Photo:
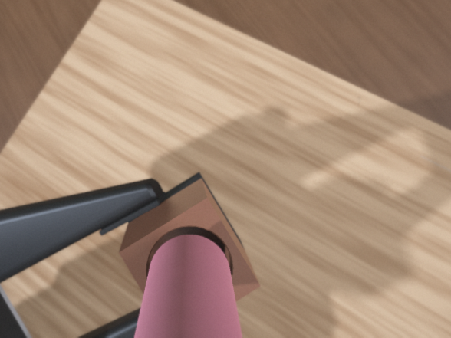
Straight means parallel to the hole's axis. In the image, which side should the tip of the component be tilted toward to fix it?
Left
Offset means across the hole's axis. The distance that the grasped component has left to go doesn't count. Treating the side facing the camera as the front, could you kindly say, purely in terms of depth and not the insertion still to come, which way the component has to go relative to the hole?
Toward the back
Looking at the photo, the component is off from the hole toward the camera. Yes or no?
Yes
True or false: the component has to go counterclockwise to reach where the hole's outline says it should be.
True.
